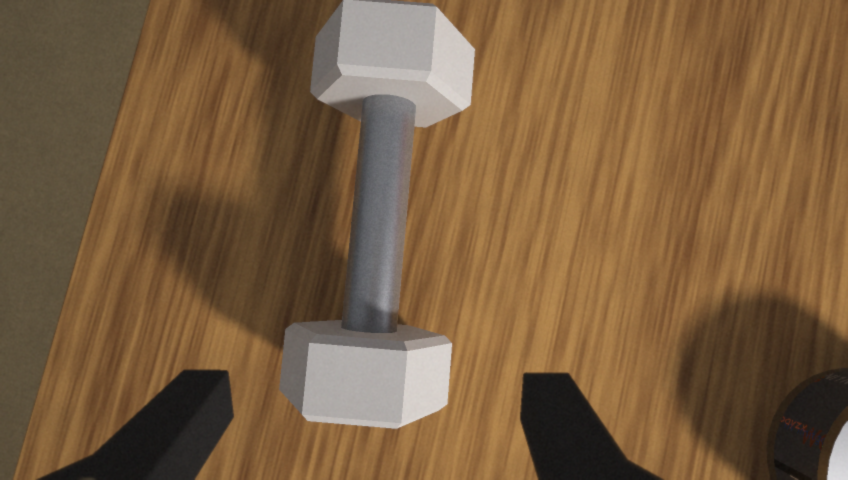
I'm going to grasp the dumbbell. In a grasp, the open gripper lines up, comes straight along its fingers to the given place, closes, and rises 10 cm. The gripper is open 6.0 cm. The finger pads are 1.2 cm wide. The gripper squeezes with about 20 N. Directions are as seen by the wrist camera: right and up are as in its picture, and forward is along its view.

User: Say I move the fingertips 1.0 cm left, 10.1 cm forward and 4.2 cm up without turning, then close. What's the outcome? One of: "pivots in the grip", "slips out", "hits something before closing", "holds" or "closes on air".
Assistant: slips out
